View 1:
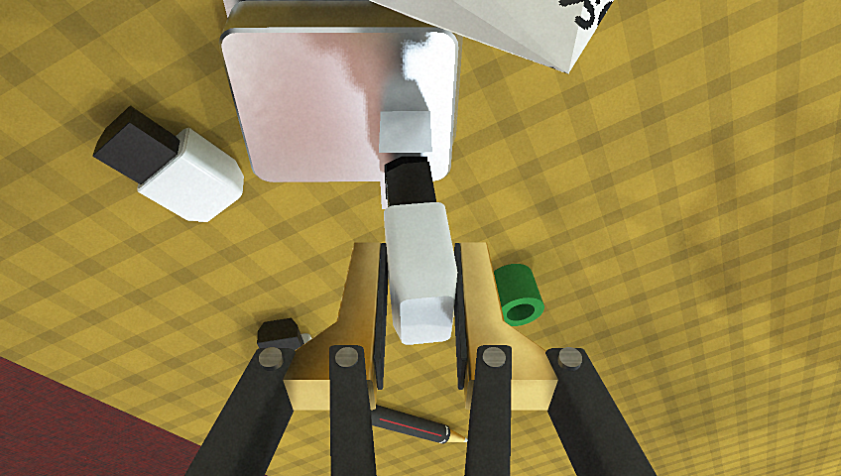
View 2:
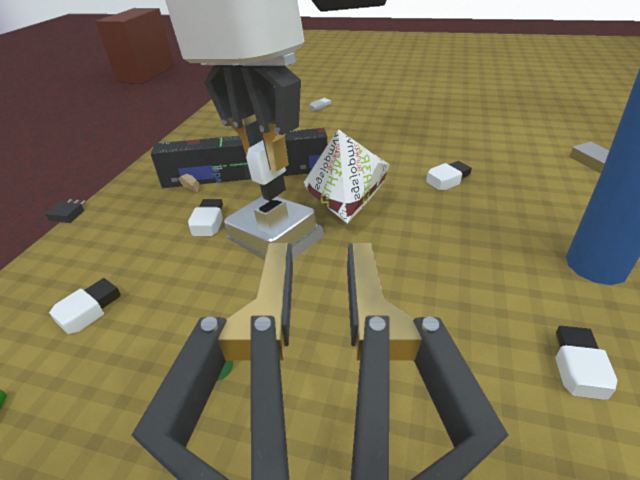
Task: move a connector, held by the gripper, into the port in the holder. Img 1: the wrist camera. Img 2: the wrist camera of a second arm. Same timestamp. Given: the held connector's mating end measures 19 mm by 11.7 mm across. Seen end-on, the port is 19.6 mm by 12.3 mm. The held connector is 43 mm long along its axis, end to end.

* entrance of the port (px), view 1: (405, 182)
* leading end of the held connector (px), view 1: (407, 187)
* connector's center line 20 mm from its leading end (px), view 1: (415, 243)
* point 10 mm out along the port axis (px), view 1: (406, 206)
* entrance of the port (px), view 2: (269, 205)
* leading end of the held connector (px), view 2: (272, 193)
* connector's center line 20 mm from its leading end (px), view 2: (268, 172)
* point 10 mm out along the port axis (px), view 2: (267, 195)
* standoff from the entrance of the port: 8.5 mm
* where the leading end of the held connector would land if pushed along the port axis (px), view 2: (275, 202)
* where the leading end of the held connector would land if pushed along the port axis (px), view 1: (407, 167)
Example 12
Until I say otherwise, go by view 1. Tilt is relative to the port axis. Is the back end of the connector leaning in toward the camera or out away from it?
away
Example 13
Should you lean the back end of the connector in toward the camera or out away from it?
toward
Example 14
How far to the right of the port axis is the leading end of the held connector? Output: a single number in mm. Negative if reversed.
0.5
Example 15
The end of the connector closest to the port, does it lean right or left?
It leans left.
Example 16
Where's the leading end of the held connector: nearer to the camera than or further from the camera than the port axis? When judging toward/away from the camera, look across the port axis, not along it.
nearer
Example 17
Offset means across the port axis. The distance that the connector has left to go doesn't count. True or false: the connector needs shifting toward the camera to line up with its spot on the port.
False
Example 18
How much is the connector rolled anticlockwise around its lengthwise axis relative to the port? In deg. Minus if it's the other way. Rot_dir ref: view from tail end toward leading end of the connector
1
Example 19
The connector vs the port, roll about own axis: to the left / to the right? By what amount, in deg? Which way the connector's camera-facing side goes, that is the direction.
left, 1 degree
